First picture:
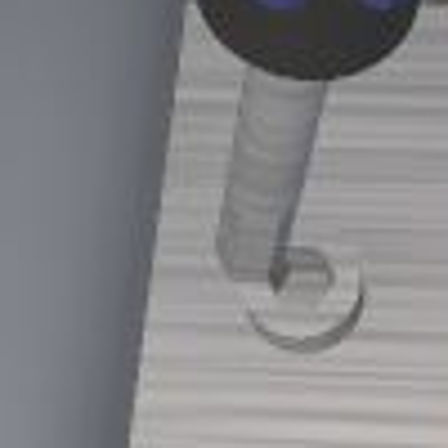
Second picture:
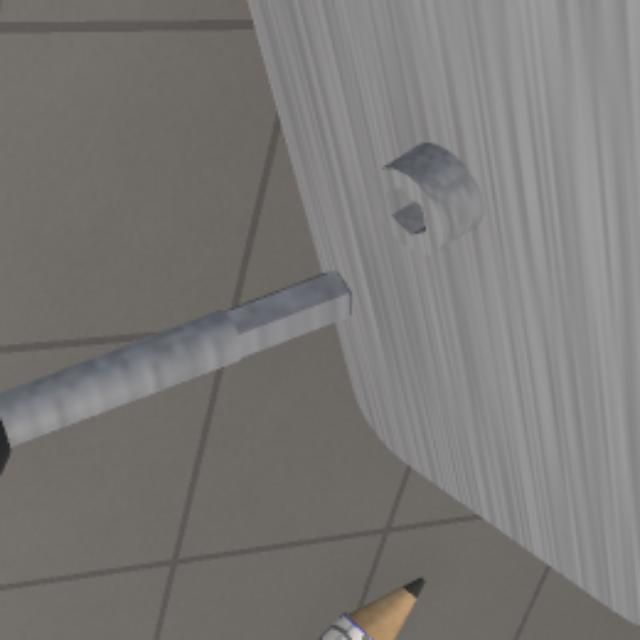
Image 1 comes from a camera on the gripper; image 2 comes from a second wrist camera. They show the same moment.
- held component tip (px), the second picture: [340, 293]
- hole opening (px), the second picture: [405, 211]
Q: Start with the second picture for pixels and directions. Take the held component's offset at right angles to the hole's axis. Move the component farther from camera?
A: No
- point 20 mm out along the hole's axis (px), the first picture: [277, 169]
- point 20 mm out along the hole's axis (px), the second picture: [200, 339]
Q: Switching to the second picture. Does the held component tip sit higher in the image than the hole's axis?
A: no
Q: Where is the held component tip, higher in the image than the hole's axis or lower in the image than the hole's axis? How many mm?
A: 2.9 mm lower
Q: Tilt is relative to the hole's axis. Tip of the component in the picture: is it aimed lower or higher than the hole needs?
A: lower
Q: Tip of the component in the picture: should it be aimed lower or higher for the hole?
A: higher
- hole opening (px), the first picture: [300, 277]
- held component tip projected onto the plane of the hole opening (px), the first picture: [259, 293]
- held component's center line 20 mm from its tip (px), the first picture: [280, 108]
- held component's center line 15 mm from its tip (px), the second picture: [172, 356]
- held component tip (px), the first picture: [249, 255]
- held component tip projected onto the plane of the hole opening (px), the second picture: [421, 242]
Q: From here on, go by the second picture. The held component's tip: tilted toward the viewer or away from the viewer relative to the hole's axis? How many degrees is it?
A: 2° away
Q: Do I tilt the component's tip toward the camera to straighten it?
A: Yes.
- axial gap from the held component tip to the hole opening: 8.0 mm
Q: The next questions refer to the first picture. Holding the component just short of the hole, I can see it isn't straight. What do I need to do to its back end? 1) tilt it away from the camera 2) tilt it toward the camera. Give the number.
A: 2
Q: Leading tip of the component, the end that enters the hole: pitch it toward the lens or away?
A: Away
